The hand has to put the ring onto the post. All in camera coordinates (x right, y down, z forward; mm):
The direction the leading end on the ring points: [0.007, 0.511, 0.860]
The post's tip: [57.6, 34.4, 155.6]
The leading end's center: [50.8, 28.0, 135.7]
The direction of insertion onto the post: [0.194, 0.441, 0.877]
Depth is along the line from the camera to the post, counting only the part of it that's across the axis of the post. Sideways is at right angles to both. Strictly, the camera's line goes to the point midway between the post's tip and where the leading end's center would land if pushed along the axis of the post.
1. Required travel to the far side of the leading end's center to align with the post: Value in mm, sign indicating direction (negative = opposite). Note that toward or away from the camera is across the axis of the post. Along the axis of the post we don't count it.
4.2
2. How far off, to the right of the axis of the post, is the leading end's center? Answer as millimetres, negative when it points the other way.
-0.4
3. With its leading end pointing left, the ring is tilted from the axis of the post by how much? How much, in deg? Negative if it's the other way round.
7
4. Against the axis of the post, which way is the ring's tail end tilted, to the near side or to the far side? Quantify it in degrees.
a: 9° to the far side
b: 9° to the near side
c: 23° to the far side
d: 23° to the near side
a
